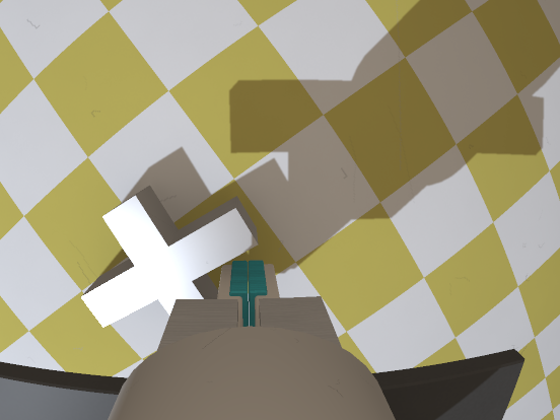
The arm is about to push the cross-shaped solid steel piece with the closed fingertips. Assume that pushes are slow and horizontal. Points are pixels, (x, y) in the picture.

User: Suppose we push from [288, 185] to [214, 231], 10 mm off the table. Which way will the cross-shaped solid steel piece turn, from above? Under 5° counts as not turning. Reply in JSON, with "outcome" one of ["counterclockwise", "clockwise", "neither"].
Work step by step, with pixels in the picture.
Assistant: In the picture, it goes mostly left.
The center of mass is at [168, 263].
The push's line passes through the center of mass.
Pushing left, through the center of mass, slides it with almost no turn.
Answer: {"outcome": "neither"}
